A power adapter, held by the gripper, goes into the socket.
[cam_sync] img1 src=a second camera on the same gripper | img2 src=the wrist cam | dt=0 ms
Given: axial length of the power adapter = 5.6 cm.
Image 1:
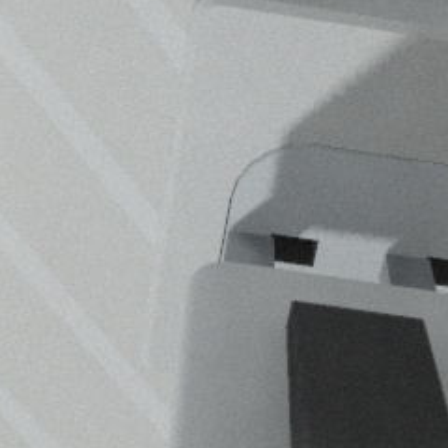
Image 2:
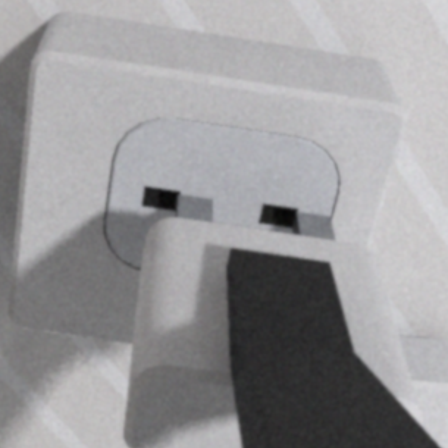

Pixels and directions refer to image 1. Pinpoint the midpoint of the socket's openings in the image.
(369, 261)
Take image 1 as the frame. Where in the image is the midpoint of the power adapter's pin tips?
(326, 255)
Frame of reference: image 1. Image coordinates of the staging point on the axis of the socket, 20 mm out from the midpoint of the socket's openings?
(382, 346)
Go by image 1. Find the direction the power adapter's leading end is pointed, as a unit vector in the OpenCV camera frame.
[0.02, -0.45, 0.89]
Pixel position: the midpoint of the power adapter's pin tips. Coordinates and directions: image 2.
(252, 213)
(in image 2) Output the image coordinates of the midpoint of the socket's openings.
(219, 207)
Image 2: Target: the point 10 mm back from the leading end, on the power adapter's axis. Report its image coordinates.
(255, 243)
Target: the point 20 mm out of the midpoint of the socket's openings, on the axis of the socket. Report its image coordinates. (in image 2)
(221, 270)
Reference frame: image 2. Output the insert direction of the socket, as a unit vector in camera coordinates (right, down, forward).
[0.02, -0.45, 0.89]
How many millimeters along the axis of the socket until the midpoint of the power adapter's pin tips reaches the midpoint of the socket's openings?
0 mm
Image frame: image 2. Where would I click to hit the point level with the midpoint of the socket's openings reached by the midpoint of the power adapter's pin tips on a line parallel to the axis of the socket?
(252, 212)
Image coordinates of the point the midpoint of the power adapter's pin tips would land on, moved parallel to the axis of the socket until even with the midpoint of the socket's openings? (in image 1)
(326, 254)
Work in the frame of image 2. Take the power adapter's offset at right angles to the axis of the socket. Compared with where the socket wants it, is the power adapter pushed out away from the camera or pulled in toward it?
Pushed out
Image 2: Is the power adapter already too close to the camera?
No
